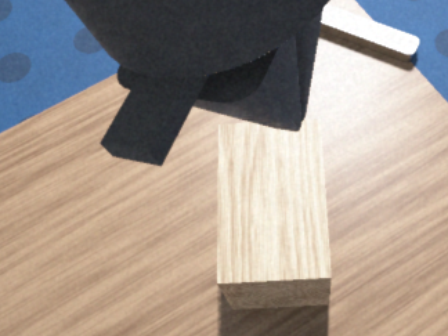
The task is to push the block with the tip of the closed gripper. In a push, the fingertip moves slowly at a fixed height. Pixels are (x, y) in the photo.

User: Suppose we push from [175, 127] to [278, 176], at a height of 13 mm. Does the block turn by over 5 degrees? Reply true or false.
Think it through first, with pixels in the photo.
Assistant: In the photo, it goes mostly right.
The center of mass is at [275, 217]. Projected to the push's height, it's at [277, 225].
The push's line passes above the center of mass.
Pushing right, above the center of mass, turns it clockwise.
Answer: true
